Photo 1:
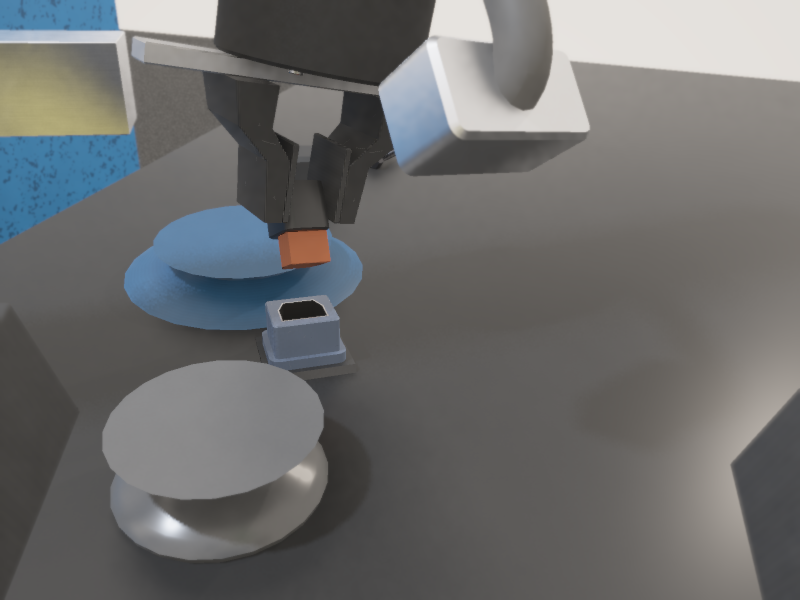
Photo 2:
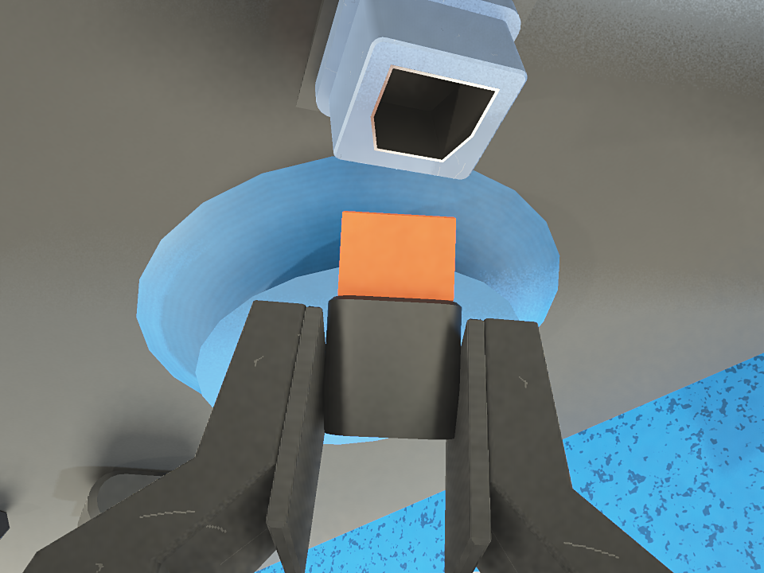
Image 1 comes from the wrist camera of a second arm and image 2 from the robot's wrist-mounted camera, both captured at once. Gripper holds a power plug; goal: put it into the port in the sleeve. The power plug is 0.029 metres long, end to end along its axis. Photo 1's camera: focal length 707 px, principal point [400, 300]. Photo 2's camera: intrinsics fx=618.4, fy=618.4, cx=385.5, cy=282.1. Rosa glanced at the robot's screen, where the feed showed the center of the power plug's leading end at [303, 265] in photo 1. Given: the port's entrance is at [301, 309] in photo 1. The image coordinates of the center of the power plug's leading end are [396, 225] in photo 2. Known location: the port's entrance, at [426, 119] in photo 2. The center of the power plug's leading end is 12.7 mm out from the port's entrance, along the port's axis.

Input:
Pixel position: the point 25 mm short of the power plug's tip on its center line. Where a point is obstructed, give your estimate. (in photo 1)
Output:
[294, 197]
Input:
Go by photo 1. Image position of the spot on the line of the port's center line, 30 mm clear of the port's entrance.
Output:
[297, 229]
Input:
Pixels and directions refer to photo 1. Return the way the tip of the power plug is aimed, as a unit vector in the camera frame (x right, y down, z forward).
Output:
[0.14, 0.99, -0.04]
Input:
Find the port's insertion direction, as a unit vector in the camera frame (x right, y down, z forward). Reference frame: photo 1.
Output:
[-0.01, 0.91, 0.42]
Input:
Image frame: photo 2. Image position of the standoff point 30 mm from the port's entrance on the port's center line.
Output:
[465, 287]
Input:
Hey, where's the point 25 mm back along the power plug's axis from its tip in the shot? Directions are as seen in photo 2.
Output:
[388, 401]
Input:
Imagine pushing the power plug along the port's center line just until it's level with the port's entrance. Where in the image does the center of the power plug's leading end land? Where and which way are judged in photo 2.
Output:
[386, 163]
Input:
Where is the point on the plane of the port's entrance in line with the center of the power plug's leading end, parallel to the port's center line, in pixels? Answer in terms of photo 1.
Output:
[304, 297]
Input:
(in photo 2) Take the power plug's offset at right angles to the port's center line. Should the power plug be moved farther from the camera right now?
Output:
No
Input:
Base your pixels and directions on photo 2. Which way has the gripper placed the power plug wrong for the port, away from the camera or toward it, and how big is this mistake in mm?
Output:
Away from the camera, 7.1 mm.
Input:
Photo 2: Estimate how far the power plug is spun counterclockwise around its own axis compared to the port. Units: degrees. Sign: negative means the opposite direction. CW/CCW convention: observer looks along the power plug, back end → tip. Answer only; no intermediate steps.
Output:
16.8
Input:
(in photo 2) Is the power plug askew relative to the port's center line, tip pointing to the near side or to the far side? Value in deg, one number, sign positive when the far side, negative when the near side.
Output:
-25.5
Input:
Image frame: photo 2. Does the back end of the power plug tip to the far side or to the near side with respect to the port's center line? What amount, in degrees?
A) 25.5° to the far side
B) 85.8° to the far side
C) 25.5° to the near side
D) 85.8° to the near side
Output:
A
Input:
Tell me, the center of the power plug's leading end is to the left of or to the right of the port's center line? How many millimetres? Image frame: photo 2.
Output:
Left, 7.3 mm
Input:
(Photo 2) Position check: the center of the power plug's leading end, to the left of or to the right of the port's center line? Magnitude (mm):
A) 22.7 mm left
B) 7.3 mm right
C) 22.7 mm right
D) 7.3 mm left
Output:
D
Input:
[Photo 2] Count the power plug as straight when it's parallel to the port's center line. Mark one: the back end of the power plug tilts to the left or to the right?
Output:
left
